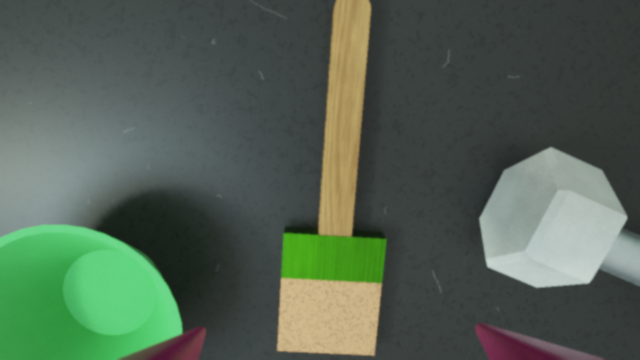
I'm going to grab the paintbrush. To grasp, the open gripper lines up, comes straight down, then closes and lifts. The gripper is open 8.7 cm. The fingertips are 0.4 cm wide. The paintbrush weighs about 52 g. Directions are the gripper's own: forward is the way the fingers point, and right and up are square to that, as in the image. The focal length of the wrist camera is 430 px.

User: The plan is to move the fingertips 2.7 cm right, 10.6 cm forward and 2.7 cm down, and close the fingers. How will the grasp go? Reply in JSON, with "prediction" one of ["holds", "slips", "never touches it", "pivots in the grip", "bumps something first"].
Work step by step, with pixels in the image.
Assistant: Open fingertips: (298, 276) and (448, 274)
Their height above the table: 0.5 cm
Way in: a finger hits the paintbrush at (296, 278).
Answer: {"prediction": "bumps something first"}
